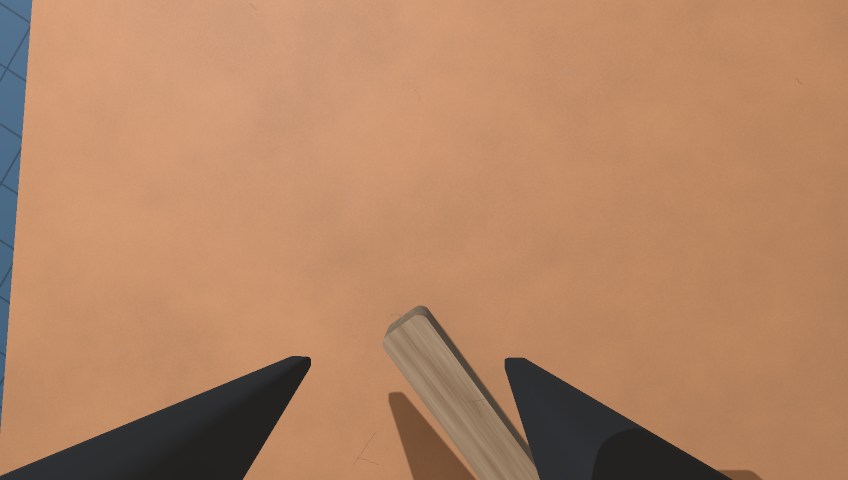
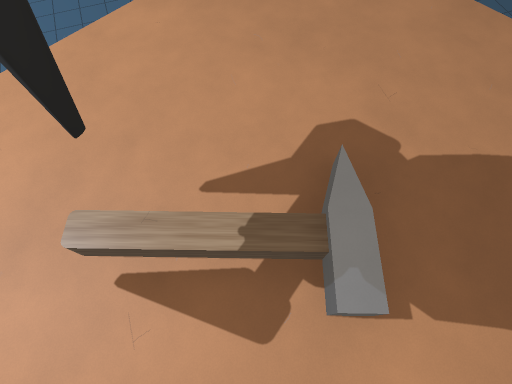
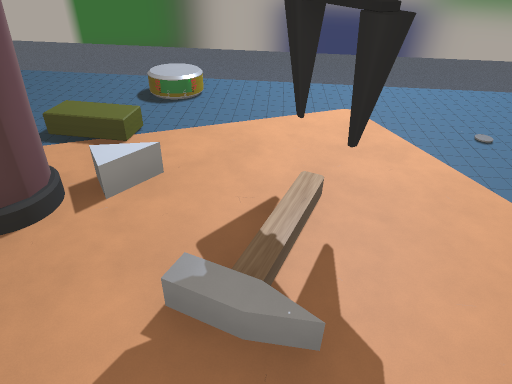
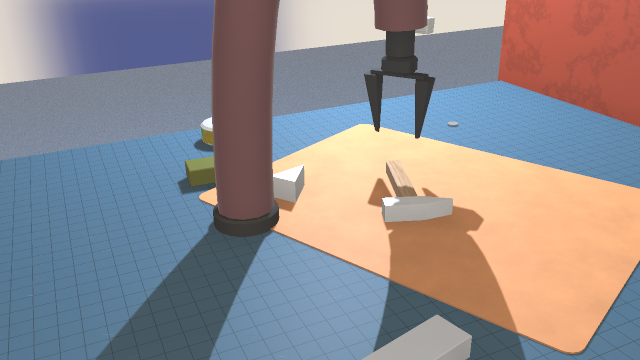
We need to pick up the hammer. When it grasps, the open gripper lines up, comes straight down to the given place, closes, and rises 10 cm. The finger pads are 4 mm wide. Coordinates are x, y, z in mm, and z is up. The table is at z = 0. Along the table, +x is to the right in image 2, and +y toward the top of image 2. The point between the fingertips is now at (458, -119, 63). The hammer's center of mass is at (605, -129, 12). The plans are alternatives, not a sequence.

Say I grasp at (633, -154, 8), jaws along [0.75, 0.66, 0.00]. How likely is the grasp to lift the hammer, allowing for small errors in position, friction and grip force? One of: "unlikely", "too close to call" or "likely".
unlikely

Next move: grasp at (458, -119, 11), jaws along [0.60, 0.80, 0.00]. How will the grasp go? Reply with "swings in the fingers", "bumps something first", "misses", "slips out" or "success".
slips out

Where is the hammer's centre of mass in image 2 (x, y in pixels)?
(333, 240)

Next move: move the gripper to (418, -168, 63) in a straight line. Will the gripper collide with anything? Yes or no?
No

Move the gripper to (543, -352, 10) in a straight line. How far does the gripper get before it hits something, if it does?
About 206 mm
